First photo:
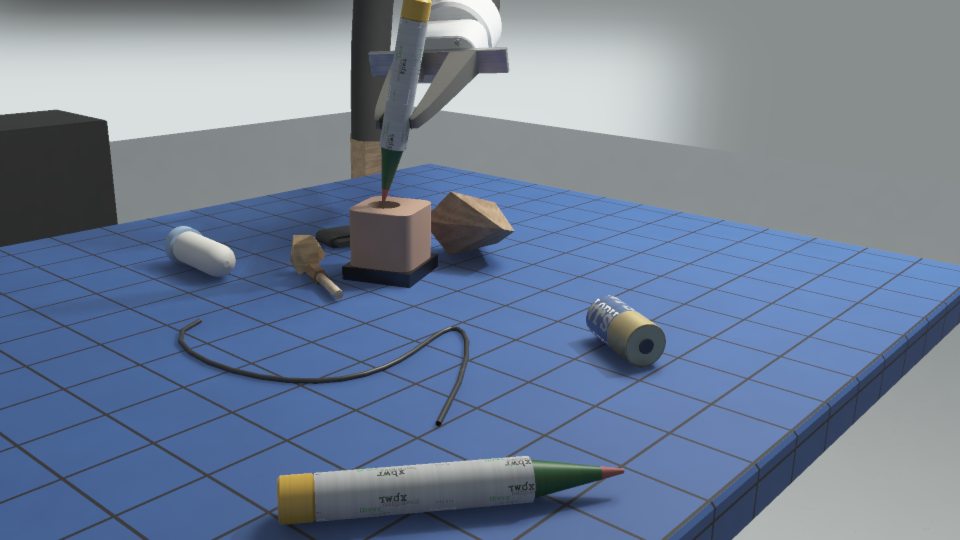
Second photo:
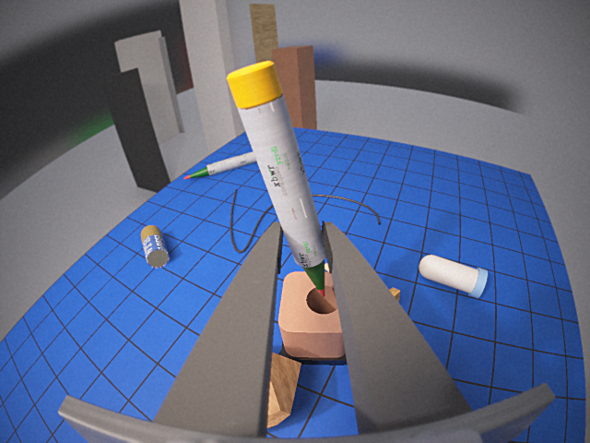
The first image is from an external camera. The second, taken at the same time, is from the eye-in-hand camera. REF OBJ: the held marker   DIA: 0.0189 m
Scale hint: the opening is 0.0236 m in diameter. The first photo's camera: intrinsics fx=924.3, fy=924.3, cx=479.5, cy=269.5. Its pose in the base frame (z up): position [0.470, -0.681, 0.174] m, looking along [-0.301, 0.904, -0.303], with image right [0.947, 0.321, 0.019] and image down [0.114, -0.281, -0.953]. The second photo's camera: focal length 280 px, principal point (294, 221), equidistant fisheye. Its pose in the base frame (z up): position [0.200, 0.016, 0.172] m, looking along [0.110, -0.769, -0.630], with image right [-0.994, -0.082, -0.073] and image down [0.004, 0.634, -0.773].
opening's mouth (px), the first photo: (384, 204)
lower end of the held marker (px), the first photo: (383, 202)
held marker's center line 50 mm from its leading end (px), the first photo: (394, 134)
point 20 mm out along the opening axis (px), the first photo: (383, 177)
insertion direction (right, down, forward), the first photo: [-0.02, 0.95, 0.30]
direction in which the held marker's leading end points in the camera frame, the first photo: [-0.20, 0.92, 0.34]
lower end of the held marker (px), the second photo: (323, 295)
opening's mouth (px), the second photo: (323, 299)
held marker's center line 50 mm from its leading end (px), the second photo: (306, 242)
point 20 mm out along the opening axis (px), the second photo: (323, 280)
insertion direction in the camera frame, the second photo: [0.07, 0.77, 0.63]
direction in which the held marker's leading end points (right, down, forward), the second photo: [0.25, 0.75, 0.61]
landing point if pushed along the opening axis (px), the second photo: (323, 297)
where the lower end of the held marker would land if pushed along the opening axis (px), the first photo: (383, 205)
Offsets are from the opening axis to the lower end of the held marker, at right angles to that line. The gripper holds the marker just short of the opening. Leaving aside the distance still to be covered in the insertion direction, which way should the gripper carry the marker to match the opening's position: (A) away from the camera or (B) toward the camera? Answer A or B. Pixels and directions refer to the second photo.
B
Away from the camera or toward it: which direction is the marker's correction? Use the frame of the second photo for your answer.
Toward the camera.
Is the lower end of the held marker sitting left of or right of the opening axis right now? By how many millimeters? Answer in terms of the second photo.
left, 0.2 mm
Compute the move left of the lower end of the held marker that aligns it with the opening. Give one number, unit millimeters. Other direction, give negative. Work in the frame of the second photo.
-0.2
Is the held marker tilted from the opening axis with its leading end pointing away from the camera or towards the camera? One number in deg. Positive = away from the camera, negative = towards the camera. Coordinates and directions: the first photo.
4
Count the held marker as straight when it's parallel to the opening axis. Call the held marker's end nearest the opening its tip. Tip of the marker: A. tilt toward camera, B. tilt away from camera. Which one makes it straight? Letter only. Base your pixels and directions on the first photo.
A
